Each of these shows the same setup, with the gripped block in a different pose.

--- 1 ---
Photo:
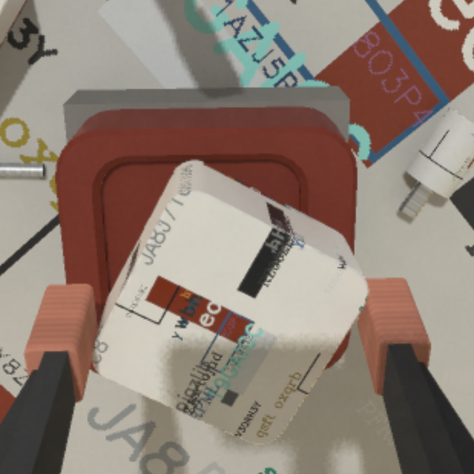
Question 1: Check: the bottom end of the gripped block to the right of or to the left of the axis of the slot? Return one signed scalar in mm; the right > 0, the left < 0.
+6.0
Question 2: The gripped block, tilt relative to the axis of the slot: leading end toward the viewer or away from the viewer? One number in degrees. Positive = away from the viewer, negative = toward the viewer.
+1.0
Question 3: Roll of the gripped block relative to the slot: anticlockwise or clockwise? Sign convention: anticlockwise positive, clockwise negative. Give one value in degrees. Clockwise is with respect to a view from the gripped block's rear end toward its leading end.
-29.2
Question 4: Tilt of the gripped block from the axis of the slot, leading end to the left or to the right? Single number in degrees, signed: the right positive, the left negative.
-0.9
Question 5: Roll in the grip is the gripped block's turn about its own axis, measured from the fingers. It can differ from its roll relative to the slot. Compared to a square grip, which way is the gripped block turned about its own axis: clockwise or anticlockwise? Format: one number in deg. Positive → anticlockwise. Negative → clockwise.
-29.2

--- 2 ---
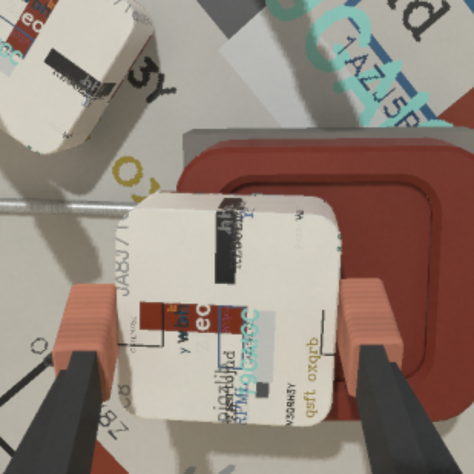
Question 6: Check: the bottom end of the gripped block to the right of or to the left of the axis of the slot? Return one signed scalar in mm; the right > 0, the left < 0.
-22.1
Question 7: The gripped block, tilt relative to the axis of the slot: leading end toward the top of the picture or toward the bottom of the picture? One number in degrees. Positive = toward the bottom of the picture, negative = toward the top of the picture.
0.0
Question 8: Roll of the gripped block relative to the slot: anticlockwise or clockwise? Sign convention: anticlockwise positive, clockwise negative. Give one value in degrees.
-2.3
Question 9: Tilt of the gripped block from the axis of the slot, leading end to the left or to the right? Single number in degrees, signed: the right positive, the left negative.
0.0
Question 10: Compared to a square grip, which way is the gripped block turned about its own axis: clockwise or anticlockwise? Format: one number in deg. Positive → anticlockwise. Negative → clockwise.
-2.4

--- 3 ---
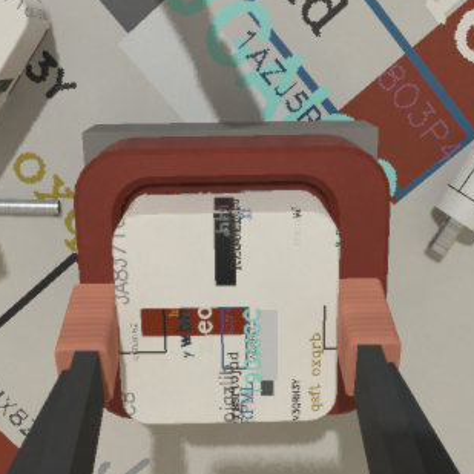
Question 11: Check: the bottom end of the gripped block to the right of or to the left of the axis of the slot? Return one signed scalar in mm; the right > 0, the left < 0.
0.0
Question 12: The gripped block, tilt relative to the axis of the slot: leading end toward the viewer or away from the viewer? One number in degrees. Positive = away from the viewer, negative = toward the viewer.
0.0
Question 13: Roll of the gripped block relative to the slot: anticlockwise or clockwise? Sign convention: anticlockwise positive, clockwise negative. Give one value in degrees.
0.0
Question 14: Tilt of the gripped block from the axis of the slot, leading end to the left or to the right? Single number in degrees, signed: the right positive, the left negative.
0.0
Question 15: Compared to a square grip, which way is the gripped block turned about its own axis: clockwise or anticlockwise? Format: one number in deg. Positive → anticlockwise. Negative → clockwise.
0.0

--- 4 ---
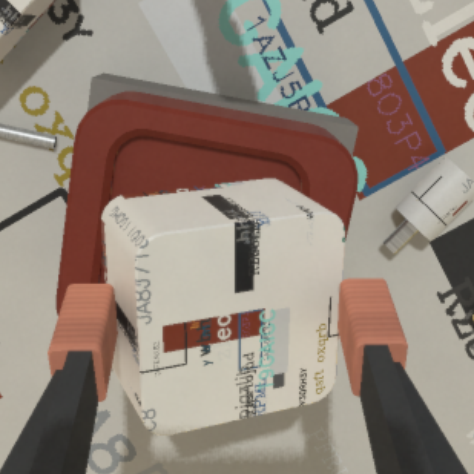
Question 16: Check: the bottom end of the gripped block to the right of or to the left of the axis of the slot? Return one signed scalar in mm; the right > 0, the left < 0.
+1.4
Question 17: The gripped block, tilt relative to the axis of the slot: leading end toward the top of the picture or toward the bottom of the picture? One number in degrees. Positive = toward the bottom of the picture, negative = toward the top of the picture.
-5.6
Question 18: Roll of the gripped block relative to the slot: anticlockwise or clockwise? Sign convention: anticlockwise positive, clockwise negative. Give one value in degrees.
+11.1
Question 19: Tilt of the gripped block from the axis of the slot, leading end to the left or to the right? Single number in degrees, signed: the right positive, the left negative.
-21.9
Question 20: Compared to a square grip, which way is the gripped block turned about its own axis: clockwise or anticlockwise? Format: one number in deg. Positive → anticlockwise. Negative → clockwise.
-1.2

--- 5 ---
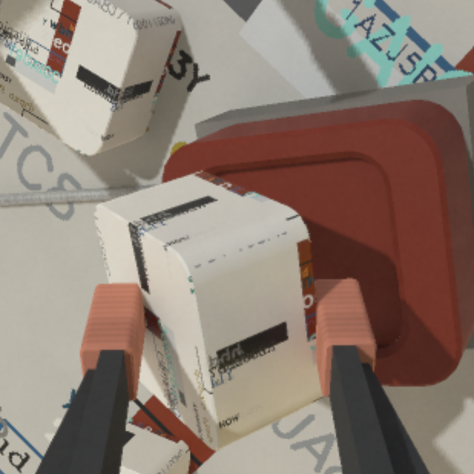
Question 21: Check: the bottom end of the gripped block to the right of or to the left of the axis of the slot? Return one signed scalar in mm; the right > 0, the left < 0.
-0.7
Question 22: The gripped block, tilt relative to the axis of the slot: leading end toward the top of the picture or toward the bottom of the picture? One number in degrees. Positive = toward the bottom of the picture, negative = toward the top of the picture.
-8.4
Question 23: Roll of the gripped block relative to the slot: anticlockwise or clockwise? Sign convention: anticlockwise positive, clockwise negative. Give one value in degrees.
-8.5
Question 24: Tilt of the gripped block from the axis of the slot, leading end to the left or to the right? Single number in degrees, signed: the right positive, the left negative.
+33.4
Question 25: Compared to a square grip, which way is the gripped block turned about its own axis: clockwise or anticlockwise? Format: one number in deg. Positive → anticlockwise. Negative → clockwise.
+13.3

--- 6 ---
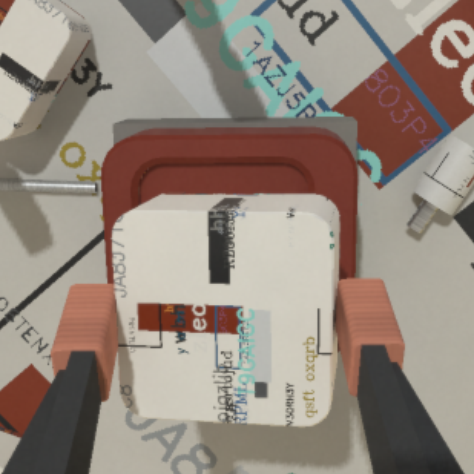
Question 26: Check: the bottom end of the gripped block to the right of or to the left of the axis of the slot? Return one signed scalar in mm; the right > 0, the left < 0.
+8.6
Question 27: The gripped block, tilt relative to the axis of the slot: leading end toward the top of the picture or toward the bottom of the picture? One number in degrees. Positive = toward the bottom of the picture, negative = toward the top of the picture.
+1.0
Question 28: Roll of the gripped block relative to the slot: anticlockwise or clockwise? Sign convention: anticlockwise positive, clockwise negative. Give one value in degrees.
0.0
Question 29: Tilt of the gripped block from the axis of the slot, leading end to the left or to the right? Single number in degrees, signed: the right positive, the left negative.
+5.6
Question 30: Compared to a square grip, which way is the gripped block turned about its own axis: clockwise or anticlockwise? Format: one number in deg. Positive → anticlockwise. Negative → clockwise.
-0.2

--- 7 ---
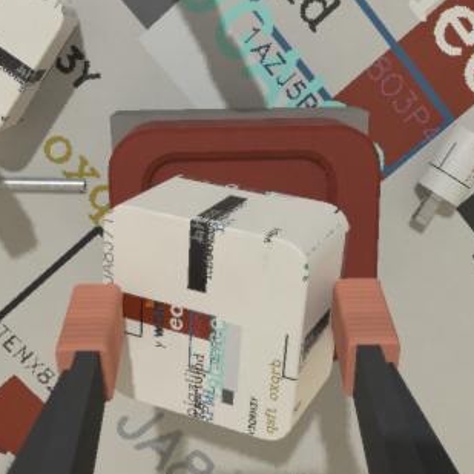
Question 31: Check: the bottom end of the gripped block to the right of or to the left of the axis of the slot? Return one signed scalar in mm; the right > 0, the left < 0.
+0.2
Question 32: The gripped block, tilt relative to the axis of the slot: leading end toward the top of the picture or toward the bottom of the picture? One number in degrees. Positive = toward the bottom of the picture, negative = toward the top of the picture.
-6.0
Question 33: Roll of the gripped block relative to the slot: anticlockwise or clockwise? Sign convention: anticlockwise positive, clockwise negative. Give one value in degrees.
-6.2
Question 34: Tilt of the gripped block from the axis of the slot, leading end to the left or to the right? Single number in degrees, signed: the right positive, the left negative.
+26.7
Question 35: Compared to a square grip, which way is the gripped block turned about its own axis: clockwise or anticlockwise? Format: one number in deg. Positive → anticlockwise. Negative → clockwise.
-4.9

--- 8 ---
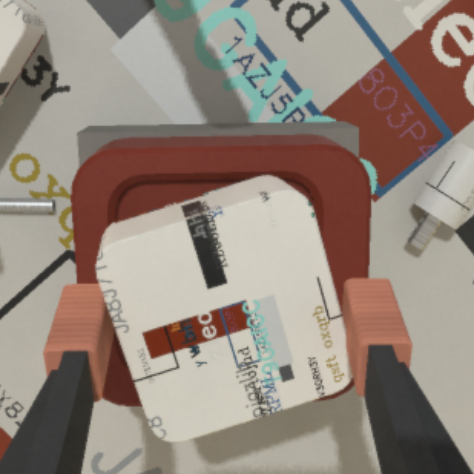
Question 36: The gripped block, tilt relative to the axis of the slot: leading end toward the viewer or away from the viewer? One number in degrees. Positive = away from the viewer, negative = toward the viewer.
+1.2
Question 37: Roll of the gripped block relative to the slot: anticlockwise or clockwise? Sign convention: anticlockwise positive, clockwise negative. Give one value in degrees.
+15.4
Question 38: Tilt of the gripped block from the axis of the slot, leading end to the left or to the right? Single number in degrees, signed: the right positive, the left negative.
-4.4
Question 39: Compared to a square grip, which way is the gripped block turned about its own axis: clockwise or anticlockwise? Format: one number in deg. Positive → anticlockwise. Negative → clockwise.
+15.5
